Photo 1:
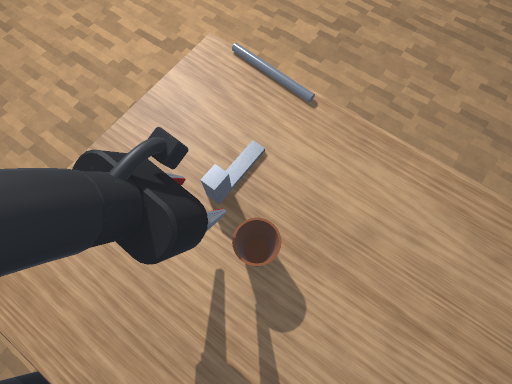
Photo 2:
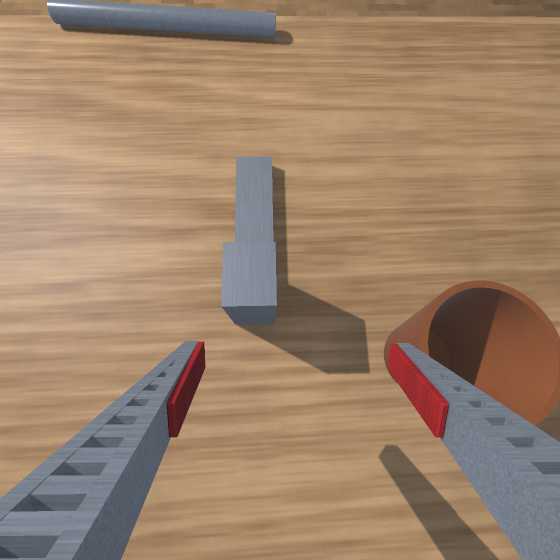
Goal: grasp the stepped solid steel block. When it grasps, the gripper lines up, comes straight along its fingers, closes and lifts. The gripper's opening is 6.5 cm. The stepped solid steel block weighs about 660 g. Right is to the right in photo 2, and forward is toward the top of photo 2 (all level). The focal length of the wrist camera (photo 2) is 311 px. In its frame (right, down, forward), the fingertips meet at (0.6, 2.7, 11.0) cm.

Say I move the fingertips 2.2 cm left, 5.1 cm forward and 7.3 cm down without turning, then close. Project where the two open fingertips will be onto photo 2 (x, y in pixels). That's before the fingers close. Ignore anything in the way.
(198, 274) and (303, 276)

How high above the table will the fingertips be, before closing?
2.7 cm

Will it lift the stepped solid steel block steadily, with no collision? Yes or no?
Yes

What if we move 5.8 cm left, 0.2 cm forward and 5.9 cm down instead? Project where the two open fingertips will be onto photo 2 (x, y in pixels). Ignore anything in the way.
(117, 356) and (240, 357)

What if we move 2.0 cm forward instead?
(208, 299) and (383, 302)

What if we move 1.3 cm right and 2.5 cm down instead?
(248, 358) and (398, 359)

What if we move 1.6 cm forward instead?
(208, 308) and (384, 311)
